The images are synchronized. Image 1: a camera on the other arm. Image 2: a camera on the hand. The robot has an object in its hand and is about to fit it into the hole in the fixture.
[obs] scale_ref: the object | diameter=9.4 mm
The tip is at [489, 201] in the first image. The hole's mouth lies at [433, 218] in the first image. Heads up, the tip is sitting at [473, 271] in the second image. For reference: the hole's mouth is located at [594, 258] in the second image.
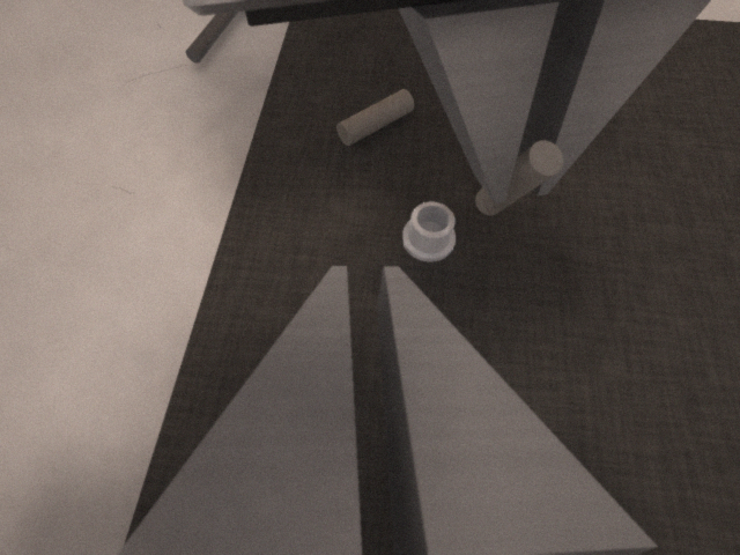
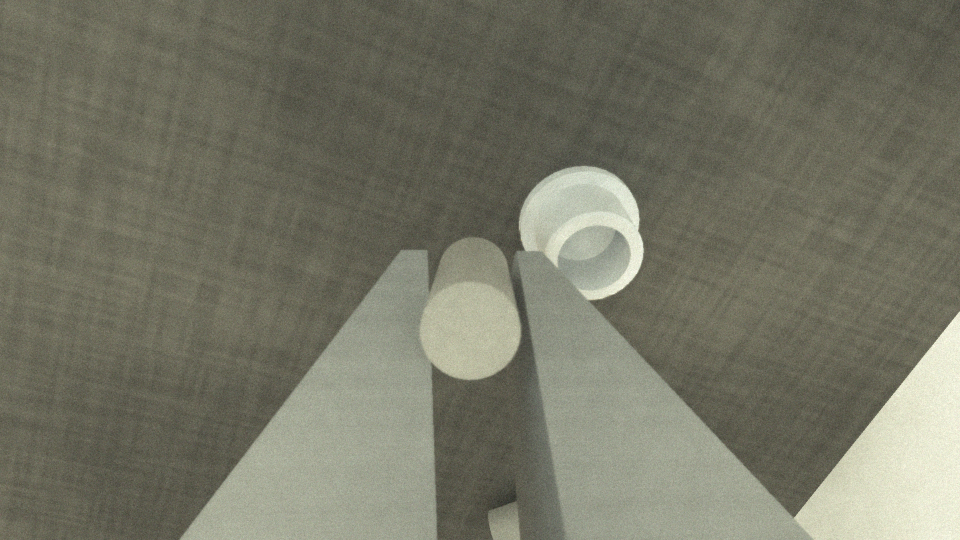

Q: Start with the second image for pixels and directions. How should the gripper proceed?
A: Tilt the object's rear end 21° away from the camera, pivoting on its tip. Shift the object 17 mm right and 7 mm away from the camera. Then guide it straight in.
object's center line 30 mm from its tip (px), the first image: [541, 161]
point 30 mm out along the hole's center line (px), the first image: [448, 152]
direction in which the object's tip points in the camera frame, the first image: [-0.18, 0.17, 0.97]
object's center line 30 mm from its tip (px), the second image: [470, 325]
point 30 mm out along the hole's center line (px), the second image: [653, 390]
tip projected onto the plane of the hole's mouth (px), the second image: [470, 253]
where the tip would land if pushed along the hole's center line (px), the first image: [485, 211]
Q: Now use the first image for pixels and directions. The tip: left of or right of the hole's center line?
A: right
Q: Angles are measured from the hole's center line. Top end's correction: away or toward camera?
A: away
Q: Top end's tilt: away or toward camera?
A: toward
